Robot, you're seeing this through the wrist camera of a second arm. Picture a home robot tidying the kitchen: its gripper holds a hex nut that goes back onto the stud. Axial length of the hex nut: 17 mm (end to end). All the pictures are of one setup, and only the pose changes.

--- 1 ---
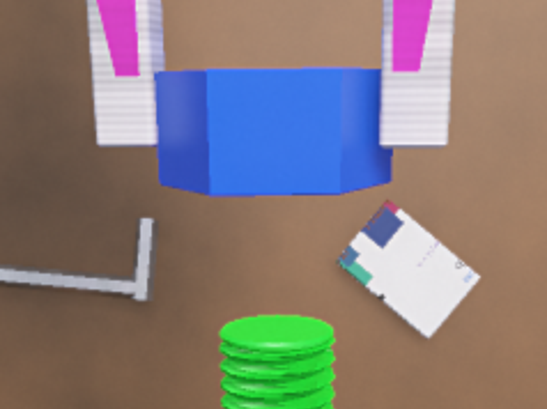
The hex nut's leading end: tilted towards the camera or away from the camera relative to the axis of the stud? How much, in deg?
0°

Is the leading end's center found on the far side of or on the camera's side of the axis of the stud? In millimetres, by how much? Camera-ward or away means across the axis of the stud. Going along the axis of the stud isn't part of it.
0.0 mm

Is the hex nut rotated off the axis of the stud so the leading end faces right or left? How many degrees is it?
0°

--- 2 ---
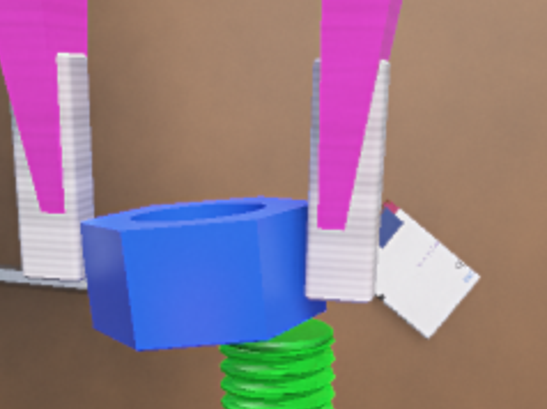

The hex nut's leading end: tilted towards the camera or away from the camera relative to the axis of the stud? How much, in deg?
1° towards

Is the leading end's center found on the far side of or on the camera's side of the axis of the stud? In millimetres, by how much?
8.3 mm to the camera's side

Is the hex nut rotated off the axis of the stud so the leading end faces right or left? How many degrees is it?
4° right

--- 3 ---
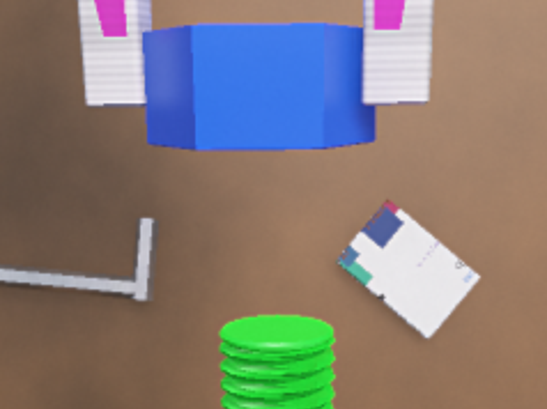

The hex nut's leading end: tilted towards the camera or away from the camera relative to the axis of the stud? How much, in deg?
0°

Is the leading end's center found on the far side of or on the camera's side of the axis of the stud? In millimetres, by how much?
5.1 mm to the far side

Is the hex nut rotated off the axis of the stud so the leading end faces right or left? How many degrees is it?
0°
